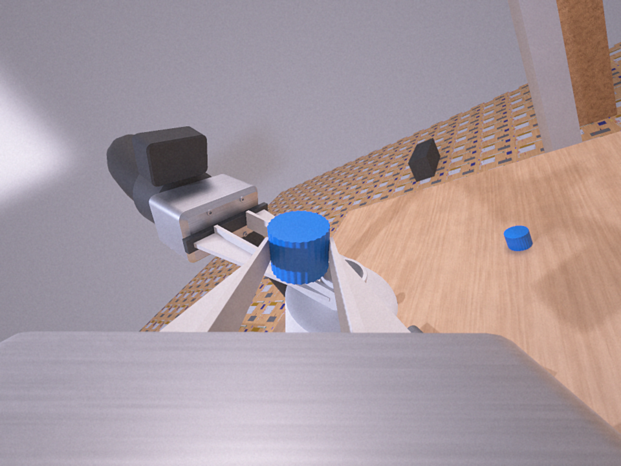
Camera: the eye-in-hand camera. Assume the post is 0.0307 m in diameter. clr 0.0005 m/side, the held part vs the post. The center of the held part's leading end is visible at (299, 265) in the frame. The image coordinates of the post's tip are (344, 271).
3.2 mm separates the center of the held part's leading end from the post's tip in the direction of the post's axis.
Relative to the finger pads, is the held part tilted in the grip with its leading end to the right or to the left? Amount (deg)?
0 degrees
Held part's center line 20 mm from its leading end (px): (299, 239)
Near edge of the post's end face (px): (344, 286)
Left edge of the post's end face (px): (321, 268)
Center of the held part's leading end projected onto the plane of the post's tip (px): (299, 268)
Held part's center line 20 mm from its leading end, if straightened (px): (300, 239)
